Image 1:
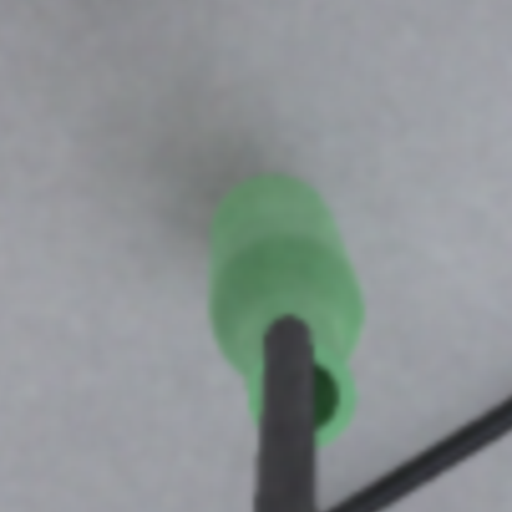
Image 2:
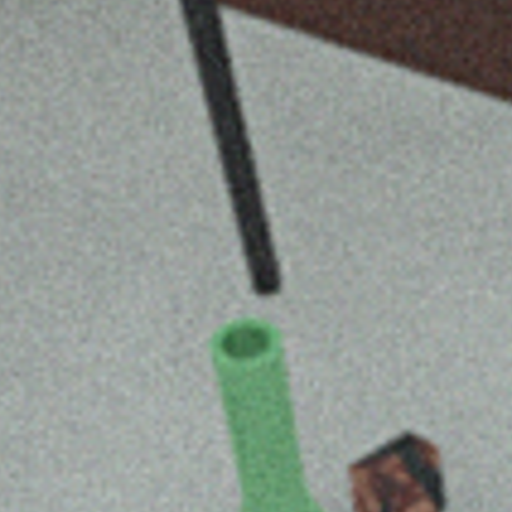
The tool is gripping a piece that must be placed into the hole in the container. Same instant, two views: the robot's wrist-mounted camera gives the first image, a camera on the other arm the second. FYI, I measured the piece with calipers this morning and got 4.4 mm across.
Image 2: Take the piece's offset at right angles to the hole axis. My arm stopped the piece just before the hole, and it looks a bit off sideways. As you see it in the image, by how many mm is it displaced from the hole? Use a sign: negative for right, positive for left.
-4.5 mm
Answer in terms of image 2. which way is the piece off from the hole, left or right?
right
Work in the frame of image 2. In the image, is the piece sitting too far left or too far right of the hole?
Right
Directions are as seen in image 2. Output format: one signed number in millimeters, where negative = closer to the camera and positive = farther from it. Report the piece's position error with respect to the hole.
4.8
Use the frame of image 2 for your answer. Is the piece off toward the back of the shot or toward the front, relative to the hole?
Toward the back
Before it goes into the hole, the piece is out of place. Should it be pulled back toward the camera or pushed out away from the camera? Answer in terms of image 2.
Pulled back
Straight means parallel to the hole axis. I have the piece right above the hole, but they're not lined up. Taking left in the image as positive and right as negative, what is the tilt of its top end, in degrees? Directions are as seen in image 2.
3.1°
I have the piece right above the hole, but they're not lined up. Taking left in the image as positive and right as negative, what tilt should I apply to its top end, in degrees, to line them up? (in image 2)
-3.1°
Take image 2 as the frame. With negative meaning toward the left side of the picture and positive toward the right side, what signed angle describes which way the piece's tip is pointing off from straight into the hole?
+3.1°
